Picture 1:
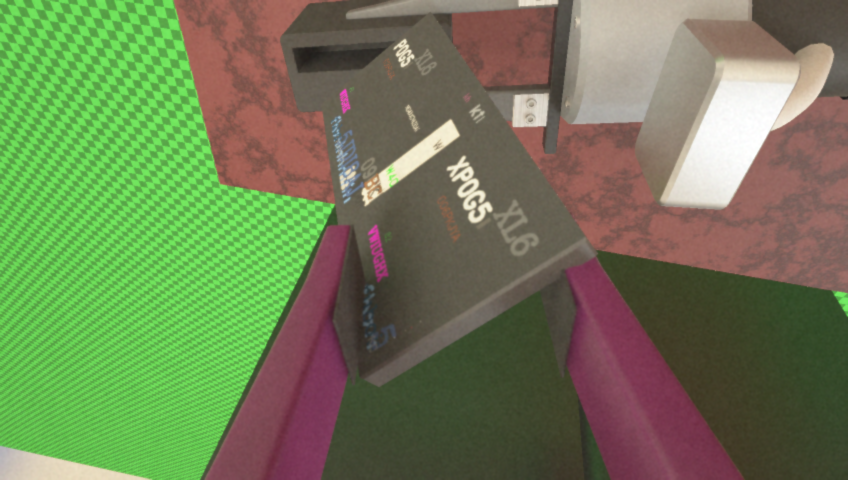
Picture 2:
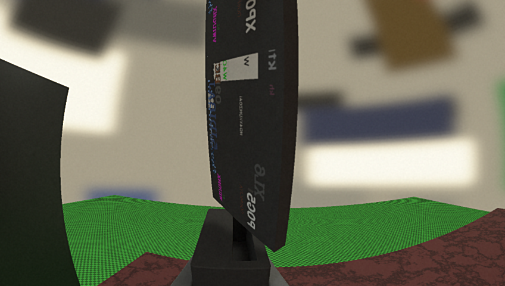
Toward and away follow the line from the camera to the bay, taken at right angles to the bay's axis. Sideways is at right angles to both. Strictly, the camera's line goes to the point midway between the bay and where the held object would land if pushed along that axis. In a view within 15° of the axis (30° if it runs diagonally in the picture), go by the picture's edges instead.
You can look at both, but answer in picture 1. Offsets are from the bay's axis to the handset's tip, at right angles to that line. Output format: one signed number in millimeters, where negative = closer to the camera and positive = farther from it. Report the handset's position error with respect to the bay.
-3.1
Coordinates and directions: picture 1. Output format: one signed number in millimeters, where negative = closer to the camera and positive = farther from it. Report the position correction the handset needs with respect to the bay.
3.1
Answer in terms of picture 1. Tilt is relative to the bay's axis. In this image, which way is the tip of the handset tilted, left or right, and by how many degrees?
Left, 15 degrees
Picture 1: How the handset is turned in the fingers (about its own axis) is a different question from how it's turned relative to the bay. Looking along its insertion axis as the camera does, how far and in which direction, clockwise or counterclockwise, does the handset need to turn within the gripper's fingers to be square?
It needs to turn 31° clockwise in the fingers.
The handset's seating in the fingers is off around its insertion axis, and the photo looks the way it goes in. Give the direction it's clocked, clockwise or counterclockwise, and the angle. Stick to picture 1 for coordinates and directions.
counterclockwise, 31°
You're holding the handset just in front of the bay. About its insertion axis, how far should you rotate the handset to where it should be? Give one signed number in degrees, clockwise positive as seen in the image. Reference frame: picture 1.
+32°
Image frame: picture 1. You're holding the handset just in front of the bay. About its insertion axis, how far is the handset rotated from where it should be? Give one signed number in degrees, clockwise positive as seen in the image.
-32°
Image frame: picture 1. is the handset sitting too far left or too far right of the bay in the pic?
too far right
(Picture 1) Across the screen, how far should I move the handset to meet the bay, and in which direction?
6.6 mm to the left
